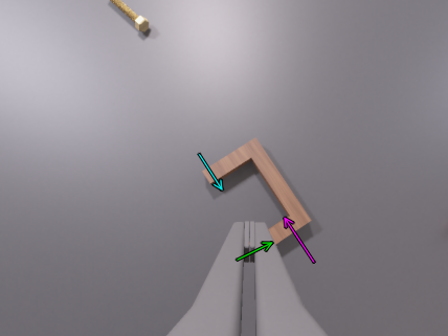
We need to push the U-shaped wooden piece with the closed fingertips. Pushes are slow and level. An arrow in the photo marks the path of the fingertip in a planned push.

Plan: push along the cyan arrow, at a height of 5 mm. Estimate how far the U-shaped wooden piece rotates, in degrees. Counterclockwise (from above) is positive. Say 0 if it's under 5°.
19
